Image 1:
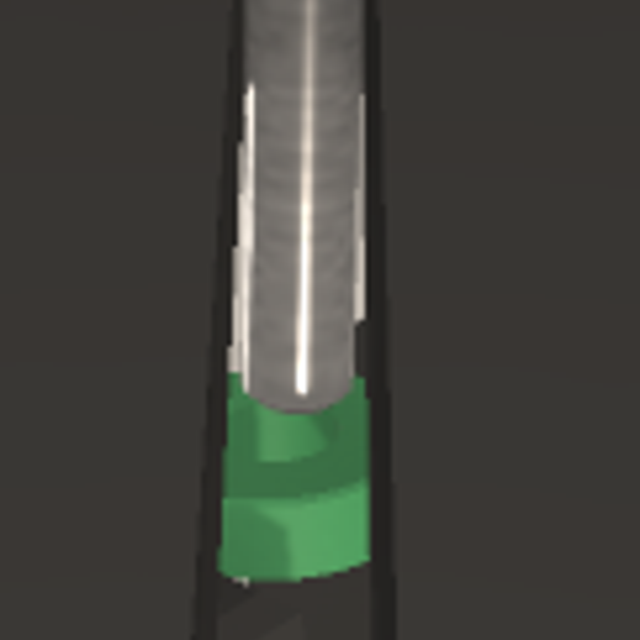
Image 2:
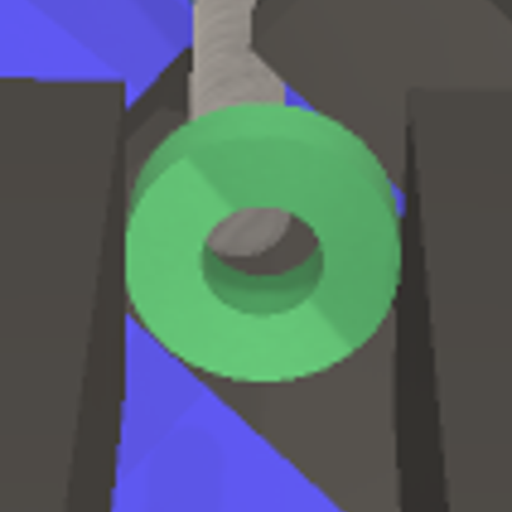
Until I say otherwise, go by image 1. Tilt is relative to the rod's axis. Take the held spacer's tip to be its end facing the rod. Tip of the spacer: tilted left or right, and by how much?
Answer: Left by 4°

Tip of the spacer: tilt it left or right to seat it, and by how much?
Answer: Right by 4°

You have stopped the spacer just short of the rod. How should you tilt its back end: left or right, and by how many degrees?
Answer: Left, 4°

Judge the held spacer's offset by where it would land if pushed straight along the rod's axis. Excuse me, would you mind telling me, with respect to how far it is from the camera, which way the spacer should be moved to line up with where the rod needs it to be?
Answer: Farther from the camera

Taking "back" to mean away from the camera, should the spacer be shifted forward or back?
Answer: back

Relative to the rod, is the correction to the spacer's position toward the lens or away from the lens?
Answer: Away from the lens

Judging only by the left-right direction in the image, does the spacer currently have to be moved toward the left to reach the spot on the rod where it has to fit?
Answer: No

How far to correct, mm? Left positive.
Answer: -1.1 mm
